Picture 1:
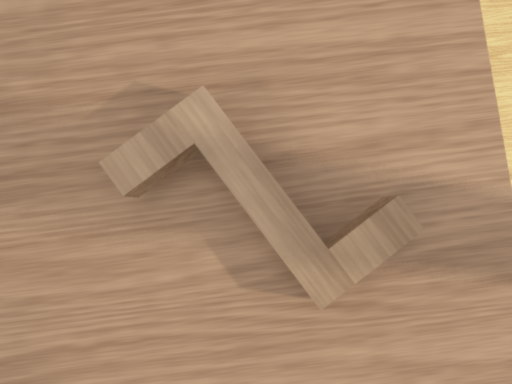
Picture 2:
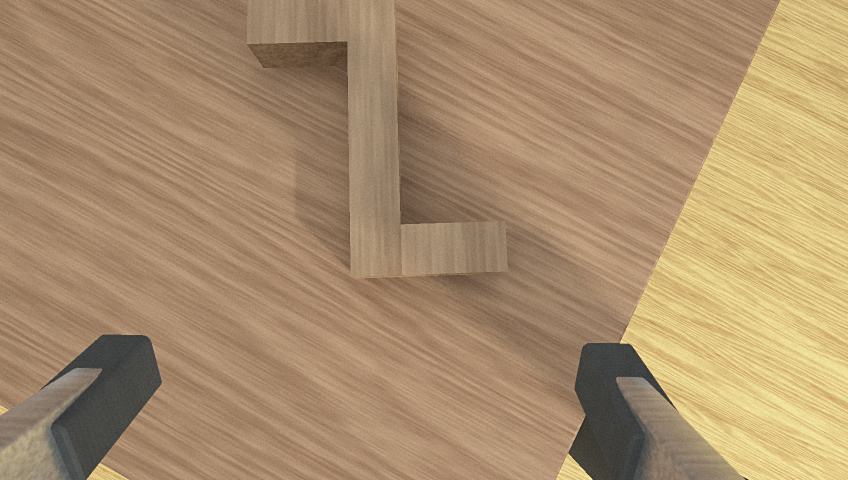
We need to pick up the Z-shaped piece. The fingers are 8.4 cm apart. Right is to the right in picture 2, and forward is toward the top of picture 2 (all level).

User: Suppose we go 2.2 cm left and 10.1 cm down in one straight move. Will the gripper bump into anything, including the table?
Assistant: No
